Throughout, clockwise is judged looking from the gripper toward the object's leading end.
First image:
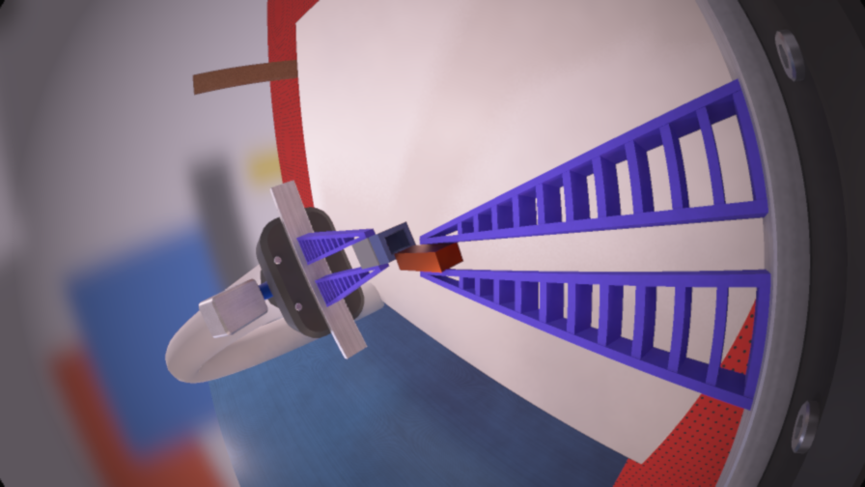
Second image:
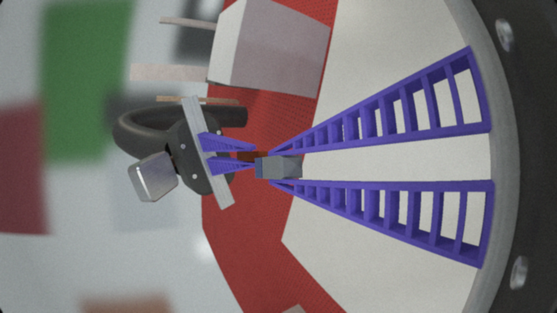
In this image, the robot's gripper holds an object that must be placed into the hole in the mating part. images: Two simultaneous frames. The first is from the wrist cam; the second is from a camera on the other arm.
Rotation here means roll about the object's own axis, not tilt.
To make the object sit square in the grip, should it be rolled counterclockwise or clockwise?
clockwise
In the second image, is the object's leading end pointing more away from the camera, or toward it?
toward
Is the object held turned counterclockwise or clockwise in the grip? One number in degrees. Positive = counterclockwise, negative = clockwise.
20
